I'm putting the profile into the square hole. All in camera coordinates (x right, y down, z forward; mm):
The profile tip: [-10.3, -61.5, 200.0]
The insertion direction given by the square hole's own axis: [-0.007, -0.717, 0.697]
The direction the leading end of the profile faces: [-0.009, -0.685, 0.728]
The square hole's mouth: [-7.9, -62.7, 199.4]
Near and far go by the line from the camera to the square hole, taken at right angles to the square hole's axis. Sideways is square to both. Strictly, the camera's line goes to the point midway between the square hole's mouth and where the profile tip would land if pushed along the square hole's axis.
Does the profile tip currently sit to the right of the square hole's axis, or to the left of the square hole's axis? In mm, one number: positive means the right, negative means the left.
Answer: -2

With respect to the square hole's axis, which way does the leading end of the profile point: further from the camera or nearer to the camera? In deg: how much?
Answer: Further, 3°

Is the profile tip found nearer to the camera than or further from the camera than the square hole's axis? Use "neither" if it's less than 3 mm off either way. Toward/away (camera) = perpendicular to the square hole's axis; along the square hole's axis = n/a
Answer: neither
